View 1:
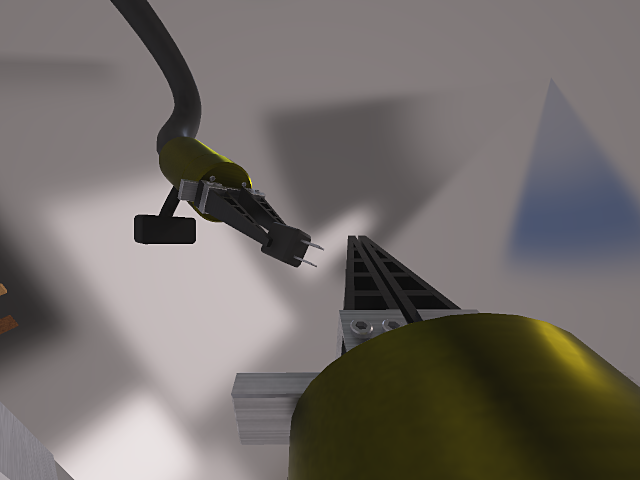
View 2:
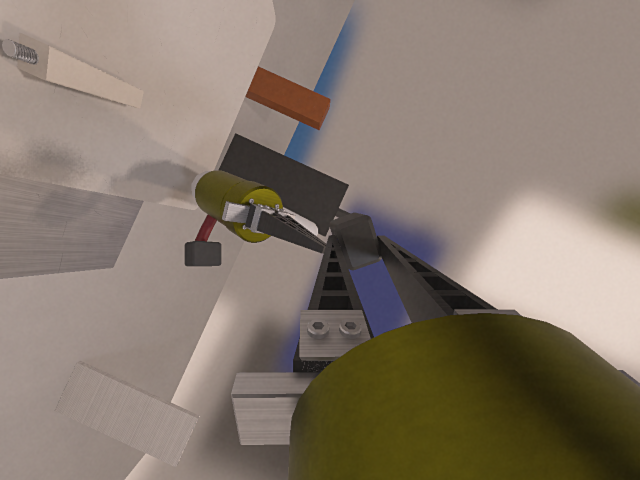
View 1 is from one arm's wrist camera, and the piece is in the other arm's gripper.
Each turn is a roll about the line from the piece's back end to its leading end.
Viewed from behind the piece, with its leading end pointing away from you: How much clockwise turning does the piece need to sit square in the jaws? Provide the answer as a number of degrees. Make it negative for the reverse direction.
20

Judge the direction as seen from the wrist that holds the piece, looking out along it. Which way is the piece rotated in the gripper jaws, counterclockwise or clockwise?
Counterclockwise

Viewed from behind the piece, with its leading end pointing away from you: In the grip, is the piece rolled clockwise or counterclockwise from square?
Counterclockwise
